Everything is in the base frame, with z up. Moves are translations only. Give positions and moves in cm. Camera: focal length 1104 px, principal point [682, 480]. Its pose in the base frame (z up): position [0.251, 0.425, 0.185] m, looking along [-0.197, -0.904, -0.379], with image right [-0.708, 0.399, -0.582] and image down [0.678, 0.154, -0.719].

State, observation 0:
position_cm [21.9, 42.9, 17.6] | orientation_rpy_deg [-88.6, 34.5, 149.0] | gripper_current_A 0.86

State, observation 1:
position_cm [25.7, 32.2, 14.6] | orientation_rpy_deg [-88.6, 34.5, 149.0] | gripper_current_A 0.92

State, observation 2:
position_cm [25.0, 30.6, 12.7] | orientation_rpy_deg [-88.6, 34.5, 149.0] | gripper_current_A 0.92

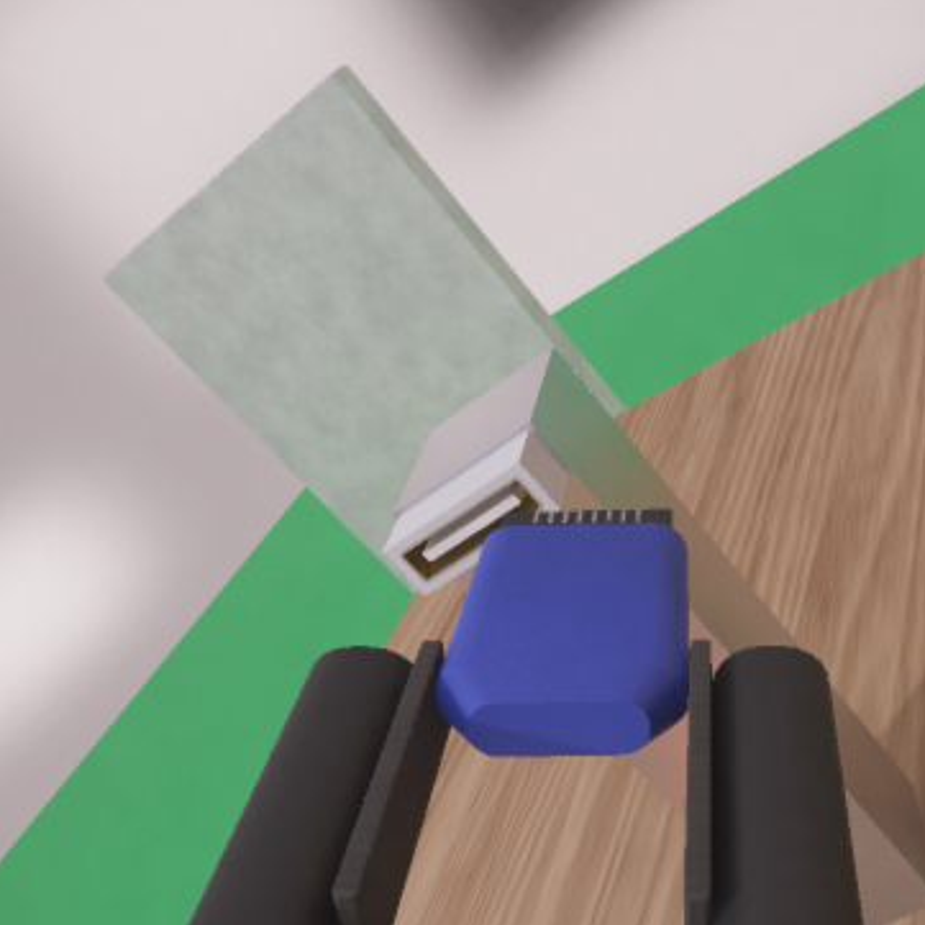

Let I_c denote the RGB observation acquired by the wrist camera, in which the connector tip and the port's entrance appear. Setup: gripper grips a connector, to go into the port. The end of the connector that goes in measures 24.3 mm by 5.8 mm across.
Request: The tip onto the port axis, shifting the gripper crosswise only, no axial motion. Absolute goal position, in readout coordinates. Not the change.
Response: [26.9, 29.5, 13.1]
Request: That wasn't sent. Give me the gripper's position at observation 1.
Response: [25.7, 32.2, 14.6]
